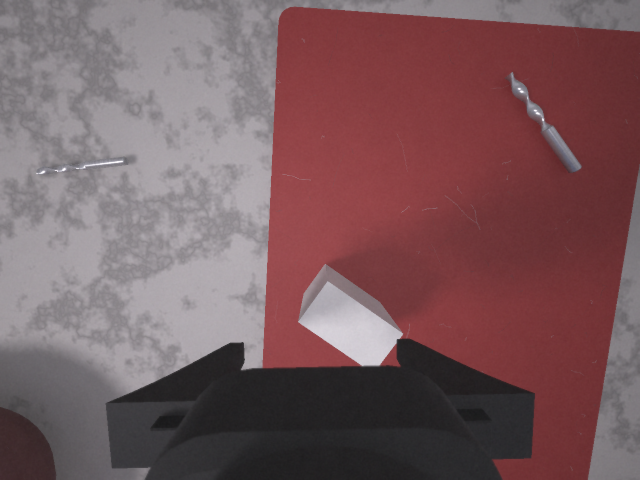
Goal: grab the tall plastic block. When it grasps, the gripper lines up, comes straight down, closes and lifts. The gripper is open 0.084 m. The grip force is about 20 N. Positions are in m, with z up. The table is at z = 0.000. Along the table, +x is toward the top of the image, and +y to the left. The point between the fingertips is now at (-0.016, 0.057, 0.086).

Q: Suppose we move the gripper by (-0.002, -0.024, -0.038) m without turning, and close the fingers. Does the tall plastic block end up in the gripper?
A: Yes

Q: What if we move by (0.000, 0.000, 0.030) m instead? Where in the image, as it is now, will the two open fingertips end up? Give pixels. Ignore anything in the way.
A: (224, 387) and (417, 383)

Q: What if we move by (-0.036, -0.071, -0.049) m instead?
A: (358, 362) and (469, 360)

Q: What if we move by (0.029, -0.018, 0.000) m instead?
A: (276, 300) and (431, 296)

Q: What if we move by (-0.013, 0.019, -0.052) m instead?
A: (240, 332) and (350, 330)

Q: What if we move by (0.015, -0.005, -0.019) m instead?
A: (260, 312) and (395, 309)

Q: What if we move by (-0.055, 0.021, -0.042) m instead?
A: (234, 392) and (348, 390)

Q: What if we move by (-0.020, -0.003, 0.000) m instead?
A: (251, 386) and (401, 382)

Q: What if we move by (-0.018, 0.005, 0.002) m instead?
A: (235, 385) and (387, 381)
